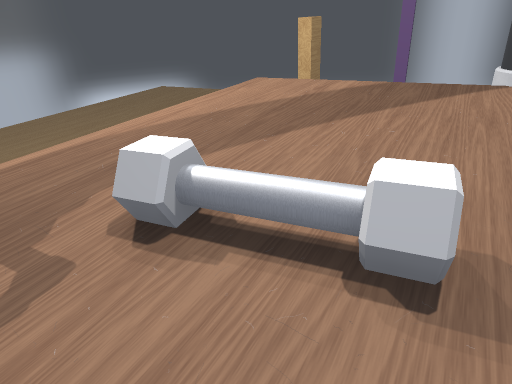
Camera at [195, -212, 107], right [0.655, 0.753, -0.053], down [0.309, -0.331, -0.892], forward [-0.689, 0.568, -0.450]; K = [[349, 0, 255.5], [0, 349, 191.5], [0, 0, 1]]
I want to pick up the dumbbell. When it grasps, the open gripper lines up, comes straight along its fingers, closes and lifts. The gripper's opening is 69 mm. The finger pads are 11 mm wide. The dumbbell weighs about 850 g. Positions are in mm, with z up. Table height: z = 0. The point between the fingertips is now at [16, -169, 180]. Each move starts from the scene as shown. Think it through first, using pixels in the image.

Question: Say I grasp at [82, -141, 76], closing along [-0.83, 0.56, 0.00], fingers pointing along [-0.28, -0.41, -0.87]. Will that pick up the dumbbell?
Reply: Open fingertips: [205, 94] and [203, 139]
Their height above the table: 76 mm
Way in: clear.
Between the pads: nothing. They close 58 mm short of it.
Answer: No.

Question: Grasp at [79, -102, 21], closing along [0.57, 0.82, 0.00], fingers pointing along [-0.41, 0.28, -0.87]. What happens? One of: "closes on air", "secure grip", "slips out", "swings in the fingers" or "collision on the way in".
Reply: Open fingertips: [211, 208] and [343, 195]
Their height above the table: 21 mm
Way in: a finger hits the dumbbell at [379, 166].
Answer: collision on the way in
